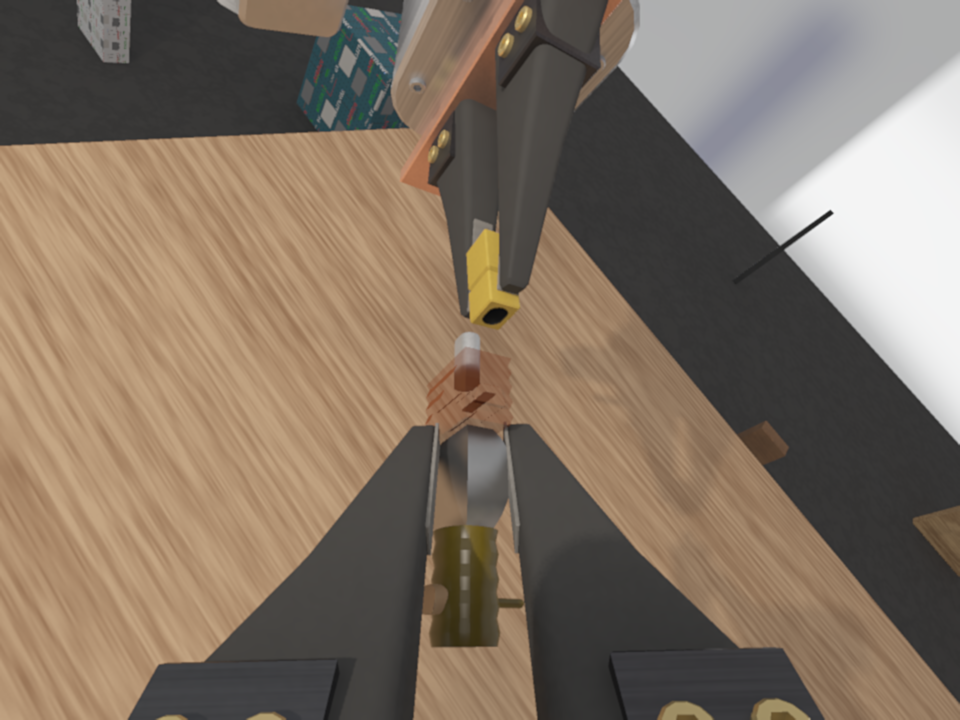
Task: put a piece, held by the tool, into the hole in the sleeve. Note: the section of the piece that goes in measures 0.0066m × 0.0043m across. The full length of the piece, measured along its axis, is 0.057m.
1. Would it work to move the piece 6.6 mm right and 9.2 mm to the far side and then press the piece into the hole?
No. Tilt the piece's rear end 3° right, pivoting on its tip. Then make that move, and guide it straight in.
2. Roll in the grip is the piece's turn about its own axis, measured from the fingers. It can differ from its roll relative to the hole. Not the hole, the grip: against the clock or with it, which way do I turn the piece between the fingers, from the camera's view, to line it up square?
against
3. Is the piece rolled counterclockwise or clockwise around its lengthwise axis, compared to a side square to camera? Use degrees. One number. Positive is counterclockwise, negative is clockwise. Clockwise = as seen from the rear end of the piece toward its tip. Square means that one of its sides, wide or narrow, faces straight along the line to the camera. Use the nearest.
-27
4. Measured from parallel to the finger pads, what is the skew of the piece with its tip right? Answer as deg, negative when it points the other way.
1
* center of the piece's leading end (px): [467, 339]
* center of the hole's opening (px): [495, 316]
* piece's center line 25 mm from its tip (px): [466, 452]
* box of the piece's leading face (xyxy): [454, 331, 479, 347]
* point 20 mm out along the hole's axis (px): [501, 390]
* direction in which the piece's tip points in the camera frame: [0.00, -0.87, 0.49]
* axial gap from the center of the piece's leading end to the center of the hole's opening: 12.0 mm
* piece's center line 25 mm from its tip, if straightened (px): [472, 451]
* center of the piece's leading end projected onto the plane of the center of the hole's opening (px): [464, 294]
